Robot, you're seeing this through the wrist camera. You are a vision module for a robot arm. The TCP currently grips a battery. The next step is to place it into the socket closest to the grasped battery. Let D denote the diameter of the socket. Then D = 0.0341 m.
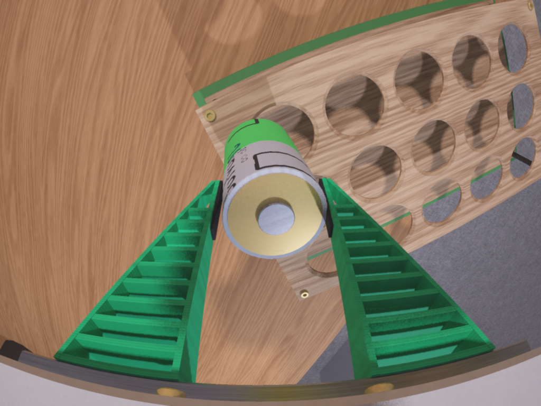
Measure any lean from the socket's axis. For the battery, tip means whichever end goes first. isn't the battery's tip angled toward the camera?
yes

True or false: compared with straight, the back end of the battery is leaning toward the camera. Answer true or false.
false

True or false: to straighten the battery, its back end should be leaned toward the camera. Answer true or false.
true

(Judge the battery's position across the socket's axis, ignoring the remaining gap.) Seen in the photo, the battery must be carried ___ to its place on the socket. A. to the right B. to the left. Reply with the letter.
A
